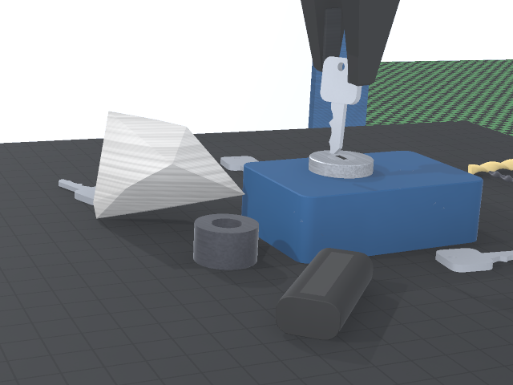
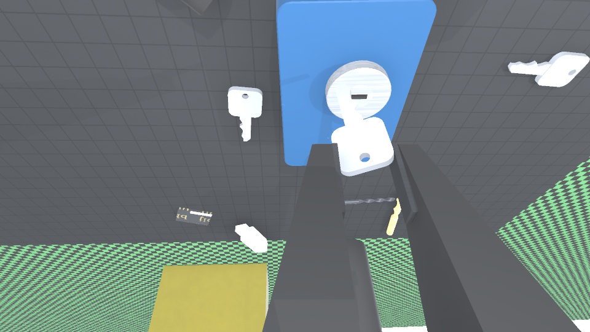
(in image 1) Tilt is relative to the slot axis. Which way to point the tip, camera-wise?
Away from the camera.

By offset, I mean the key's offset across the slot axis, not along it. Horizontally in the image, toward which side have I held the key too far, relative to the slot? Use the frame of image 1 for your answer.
The left.

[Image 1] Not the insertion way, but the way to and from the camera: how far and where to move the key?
14.0 mm farther from the camera

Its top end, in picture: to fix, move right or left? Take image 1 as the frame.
left

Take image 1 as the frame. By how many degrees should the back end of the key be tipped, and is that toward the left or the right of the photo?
3°, toward the left.
